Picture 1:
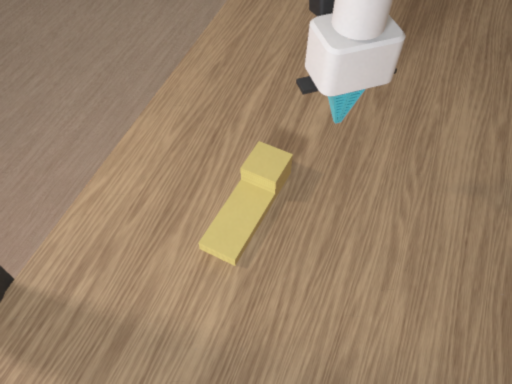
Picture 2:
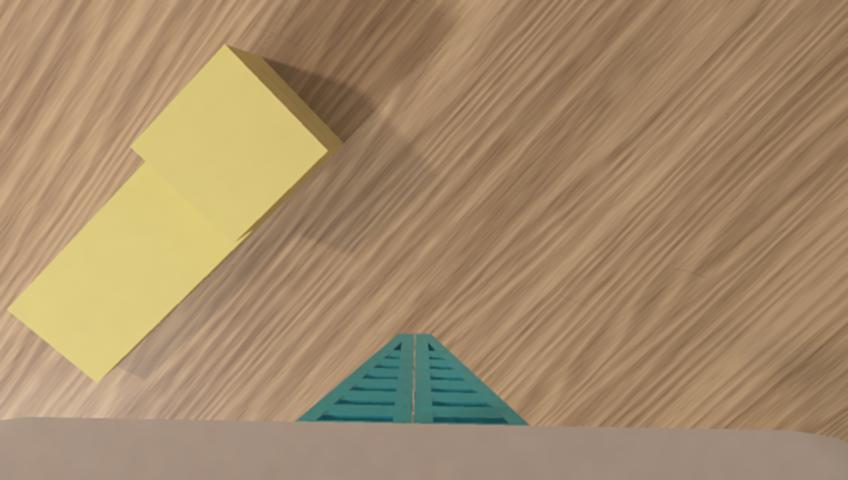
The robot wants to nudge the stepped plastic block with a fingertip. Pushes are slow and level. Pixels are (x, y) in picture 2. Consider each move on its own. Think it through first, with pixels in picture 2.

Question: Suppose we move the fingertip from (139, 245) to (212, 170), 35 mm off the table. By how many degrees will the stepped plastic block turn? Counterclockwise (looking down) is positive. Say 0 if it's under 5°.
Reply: Center of mass: (195, 202)
The line of the push goes through the center of mass.
That leaves almost no lever to turn it.
Answer: 0

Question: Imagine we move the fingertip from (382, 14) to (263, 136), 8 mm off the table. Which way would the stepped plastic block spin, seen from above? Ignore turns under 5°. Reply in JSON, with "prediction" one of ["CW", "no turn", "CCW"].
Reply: Center of mass: (195, 202)
The line of the push goes through the center of mass.
That leaves almost no lever to turn it.
Answer: {"prediction": "no turn"}
